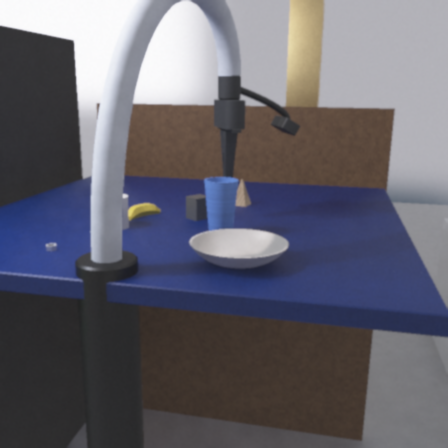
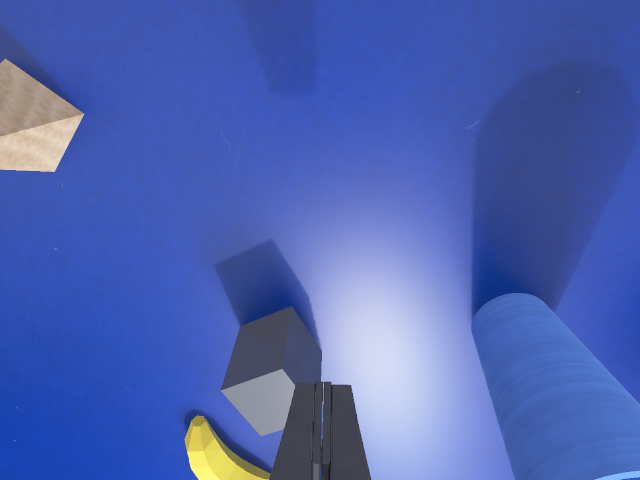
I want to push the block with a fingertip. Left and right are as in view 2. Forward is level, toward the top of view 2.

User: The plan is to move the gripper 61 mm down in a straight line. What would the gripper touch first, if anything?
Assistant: Nothing
